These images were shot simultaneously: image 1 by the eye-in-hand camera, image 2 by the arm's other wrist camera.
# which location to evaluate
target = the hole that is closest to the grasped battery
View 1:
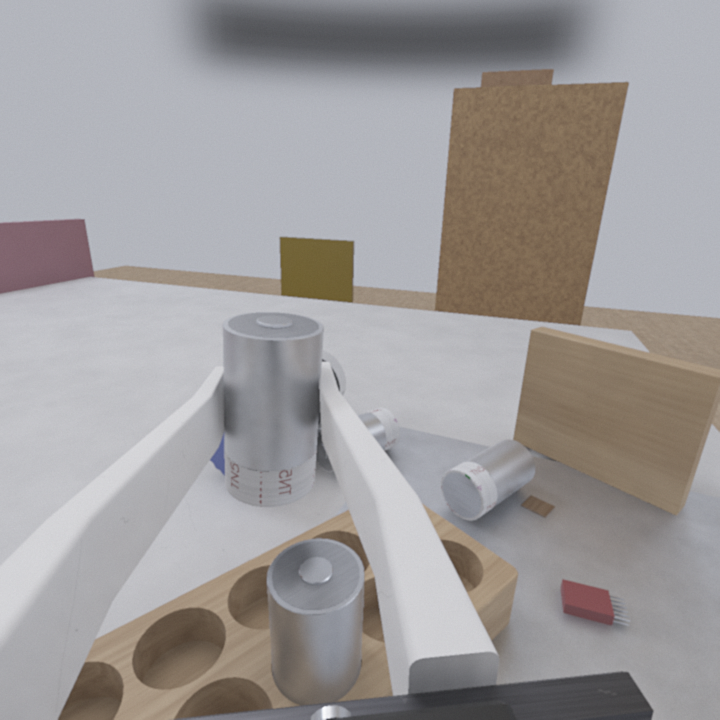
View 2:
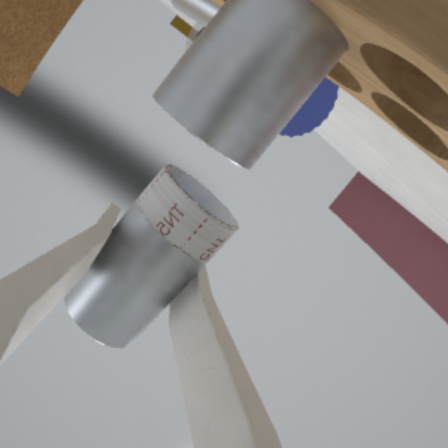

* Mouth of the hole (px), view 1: (267, 594)
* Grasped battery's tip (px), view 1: (270, 479)
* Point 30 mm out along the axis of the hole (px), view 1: (264, 538)
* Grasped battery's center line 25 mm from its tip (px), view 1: (272, 420)
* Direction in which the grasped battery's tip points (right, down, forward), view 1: [-0.09, 0.94, 0.34]
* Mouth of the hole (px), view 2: (323, 61)
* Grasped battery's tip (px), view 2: (203, 195)
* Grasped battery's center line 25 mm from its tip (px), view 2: (157, 248)
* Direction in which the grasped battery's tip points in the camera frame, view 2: [0.66, -0.72, -0.20]
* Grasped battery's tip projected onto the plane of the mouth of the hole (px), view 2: (317, 53)
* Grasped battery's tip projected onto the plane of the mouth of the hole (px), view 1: (276, 602)

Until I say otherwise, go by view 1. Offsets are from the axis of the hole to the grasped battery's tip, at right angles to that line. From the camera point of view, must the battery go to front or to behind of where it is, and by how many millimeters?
To behind, 4.7 mm

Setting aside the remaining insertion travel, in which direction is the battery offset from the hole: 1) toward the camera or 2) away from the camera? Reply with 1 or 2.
1

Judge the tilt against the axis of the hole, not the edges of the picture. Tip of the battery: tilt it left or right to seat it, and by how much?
Right by 3.4°
